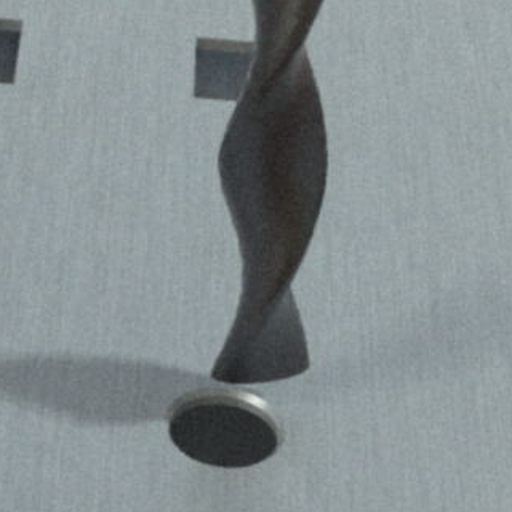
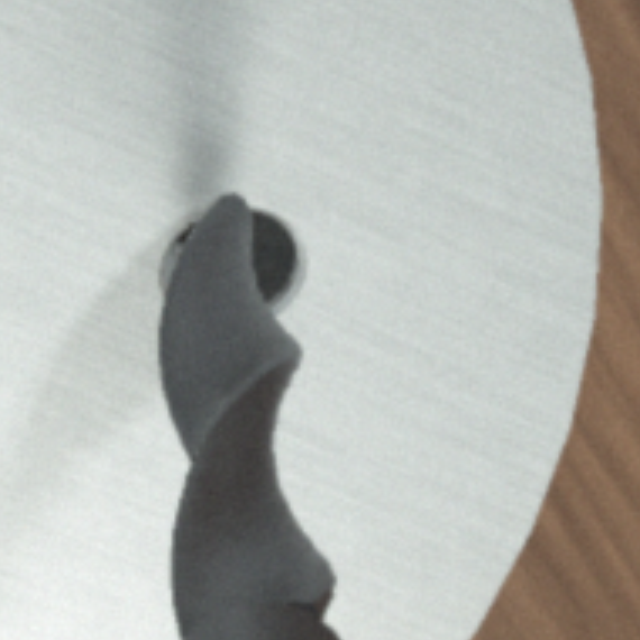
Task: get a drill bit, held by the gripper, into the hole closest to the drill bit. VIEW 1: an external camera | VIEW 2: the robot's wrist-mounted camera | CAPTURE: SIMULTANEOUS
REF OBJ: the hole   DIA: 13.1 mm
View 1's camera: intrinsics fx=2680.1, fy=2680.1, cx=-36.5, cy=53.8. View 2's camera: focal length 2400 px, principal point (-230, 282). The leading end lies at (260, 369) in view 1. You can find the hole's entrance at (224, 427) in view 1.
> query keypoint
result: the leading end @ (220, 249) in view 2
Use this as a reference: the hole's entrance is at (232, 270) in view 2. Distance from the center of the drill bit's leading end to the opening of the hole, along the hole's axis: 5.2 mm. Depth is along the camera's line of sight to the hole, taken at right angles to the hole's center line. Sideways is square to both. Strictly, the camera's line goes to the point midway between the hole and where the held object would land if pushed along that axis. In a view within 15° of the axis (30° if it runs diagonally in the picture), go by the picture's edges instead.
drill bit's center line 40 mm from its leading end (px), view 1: (278, 67)
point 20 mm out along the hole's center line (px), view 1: (240, 292)
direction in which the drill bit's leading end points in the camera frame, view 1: [0.00, 0.90, 0.44]
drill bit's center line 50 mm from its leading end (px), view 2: (253, 583)
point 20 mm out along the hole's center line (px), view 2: (272, 387)
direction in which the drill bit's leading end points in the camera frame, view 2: [0.11, -0.52, 0.85]
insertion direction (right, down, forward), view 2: [-0.01, -0.53, 0.85]
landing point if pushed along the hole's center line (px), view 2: (210, 221)
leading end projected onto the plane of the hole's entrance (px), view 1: (256, 403)

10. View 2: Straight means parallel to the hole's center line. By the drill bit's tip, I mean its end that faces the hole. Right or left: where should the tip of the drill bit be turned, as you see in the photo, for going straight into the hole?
left

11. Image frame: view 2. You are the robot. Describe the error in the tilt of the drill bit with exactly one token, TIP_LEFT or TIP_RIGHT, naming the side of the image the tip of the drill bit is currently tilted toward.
TIP_RIGHT

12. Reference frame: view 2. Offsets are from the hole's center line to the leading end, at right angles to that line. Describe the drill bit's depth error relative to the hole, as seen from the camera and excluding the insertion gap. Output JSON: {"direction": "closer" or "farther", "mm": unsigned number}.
{"direction": "closer", "mm": 6.1}

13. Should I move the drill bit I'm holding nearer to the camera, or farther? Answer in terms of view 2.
I should move it farther.

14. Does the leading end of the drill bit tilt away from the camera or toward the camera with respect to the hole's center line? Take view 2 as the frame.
away

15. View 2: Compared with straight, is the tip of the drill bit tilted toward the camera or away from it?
The tip is tilted 3° away from the camera.

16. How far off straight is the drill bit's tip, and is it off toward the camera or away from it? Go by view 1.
6°, toward the camera

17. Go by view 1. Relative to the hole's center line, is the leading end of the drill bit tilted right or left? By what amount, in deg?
right, 3°

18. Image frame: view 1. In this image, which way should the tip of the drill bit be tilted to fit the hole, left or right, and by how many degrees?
Left, 3 degrees
